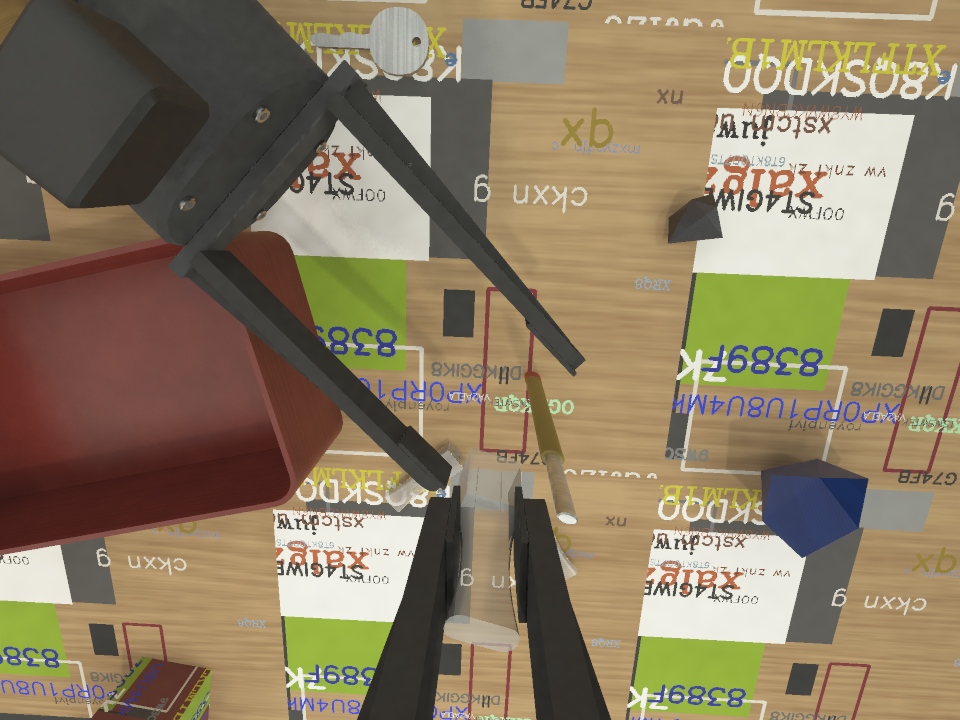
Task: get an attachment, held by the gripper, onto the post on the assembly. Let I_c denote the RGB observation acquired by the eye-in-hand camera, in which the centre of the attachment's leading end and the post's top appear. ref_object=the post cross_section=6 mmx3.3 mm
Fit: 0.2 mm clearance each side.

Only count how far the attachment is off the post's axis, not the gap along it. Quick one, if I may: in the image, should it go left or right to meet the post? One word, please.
right

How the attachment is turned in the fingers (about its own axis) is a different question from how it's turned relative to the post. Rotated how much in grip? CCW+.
-19°

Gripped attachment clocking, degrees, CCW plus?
-19°

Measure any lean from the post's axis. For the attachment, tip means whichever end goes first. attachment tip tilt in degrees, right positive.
2

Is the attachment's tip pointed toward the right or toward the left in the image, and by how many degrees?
Toward the right, 2°

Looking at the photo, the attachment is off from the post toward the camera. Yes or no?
Yes

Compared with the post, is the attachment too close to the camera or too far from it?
Too close

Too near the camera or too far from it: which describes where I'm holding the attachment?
Too near the camera.

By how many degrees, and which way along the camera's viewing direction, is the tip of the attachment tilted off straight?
8° toward the camera

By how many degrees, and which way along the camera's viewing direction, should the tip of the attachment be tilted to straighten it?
8° away from the camera

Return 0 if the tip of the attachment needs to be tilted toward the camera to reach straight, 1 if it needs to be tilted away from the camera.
1
